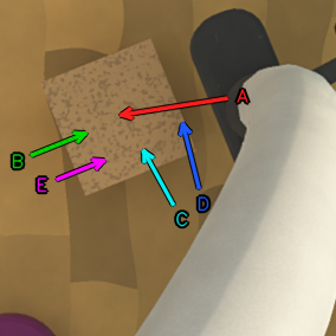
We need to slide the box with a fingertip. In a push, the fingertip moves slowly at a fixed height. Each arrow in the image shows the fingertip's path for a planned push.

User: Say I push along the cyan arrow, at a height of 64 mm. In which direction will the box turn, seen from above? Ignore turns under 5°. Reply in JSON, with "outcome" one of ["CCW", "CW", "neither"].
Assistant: {"outcome": "neither"}
